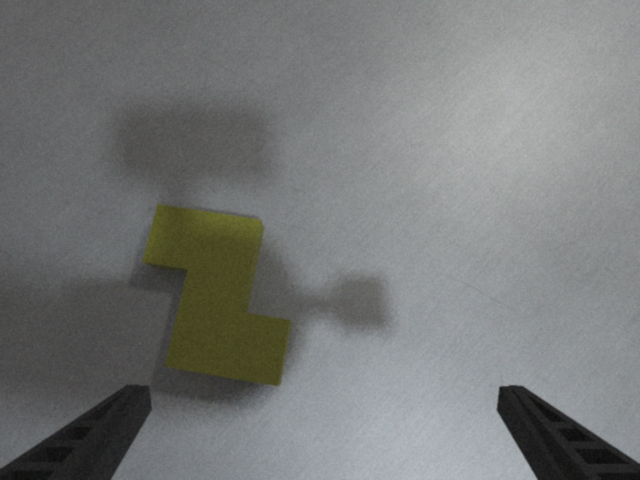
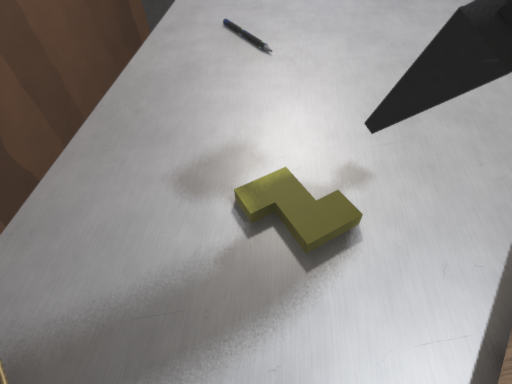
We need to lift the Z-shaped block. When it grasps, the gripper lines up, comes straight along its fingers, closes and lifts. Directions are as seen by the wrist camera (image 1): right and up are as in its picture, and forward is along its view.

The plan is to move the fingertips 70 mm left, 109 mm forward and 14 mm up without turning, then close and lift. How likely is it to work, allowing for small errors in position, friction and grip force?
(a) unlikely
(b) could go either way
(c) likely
c
